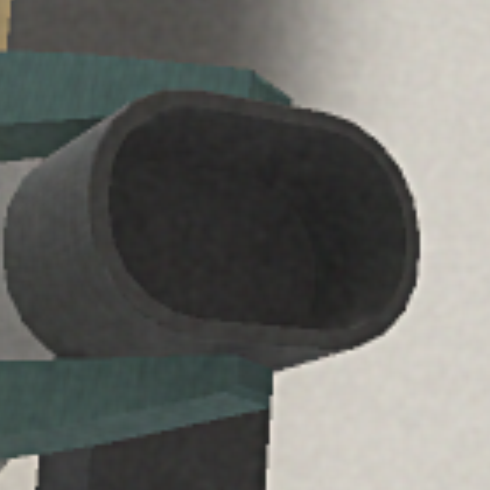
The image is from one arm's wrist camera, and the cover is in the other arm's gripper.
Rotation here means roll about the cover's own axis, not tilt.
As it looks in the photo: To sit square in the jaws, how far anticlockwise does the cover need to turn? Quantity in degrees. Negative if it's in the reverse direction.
-5
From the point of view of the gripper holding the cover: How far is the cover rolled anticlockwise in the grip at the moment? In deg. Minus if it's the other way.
-5
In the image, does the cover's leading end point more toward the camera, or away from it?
Toward
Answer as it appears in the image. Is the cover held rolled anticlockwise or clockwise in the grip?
Anticlockwise
